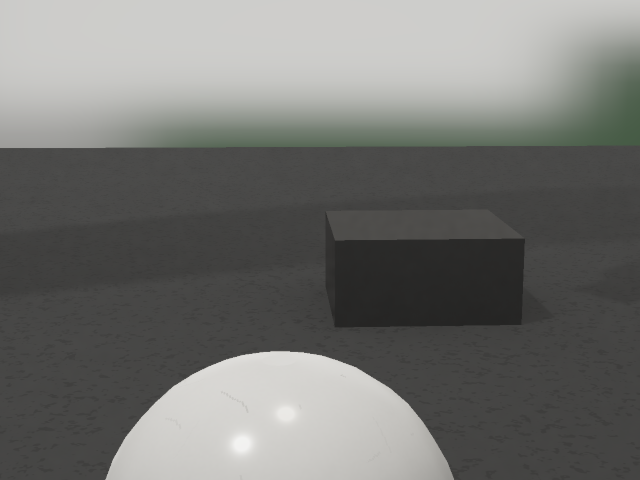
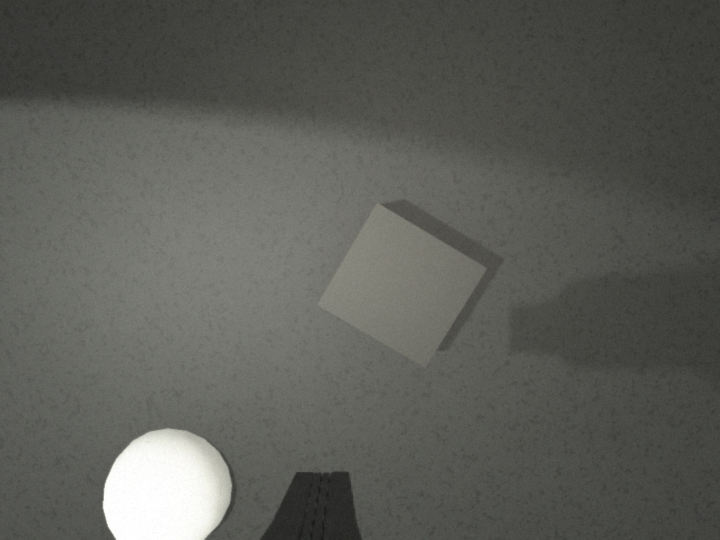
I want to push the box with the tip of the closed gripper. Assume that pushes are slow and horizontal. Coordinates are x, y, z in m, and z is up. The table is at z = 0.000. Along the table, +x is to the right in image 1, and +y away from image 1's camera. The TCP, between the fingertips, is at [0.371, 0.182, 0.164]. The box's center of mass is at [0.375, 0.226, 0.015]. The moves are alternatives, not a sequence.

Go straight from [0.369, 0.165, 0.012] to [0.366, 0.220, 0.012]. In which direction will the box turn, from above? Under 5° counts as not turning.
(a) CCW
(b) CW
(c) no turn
b

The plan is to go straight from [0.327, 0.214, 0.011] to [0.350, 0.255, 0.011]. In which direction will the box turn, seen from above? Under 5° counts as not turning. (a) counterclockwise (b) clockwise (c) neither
b

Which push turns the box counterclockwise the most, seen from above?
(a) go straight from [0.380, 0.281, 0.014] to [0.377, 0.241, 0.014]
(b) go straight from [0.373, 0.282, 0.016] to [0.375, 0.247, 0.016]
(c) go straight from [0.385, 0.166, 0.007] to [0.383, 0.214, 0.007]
(c)
